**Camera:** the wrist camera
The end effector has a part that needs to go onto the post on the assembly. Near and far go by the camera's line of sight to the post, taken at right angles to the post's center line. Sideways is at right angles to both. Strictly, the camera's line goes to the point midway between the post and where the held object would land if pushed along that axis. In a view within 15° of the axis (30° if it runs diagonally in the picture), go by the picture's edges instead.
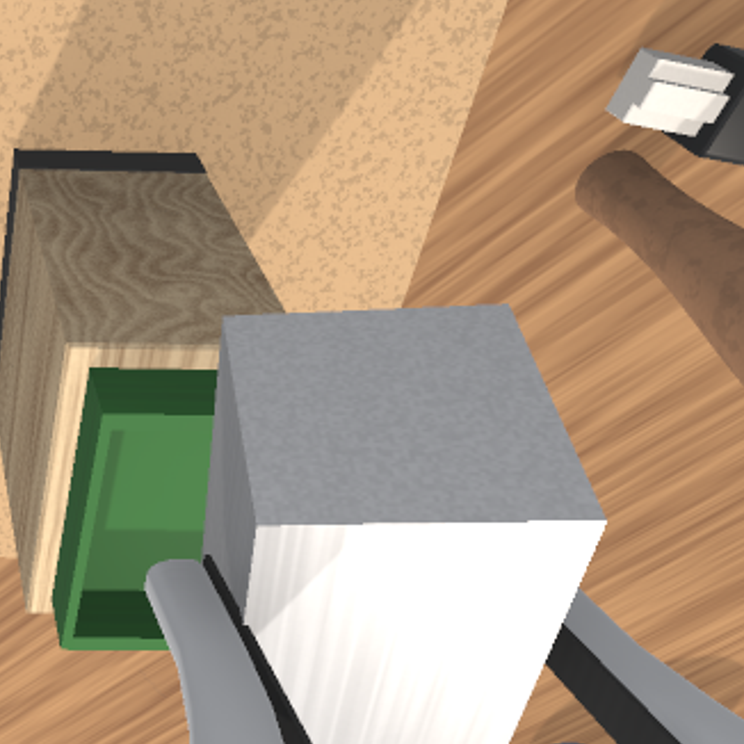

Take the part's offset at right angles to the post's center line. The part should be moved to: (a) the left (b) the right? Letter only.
a
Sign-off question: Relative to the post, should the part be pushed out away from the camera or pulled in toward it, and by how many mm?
Out away from the camera, 8 mm
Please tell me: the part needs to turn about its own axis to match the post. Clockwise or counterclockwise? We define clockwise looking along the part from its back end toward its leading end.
clockwise
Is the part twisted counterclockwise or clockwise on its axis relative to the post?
counterclockwise
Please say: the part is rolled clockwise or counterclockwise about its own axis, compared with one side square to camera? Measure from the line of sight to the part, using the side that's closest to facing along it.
clockwise
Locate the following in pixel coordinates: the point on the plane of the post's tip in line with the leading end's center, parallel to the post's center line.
(321, 440)
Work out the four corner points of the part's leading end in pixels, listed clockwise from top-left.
(222, 314), (508, 302), (424, 584), (198, 586)
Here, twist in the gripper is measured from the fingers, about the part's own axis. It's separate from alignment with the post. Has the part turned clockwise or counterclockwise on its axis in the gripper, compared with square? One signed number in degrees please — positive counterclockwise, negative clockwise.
9.5
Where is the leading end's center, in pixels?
(333, 462)
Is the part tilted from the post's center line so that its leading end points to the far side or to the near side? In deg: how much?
3.2° to the near side
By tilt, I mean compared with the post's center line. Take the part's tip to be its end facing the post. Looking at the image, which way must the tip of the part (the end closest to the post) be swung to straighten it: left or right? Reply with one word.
left
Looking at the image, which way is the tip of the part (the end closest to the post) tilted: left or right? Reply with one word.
right
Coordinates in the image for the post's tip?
(170, 542)
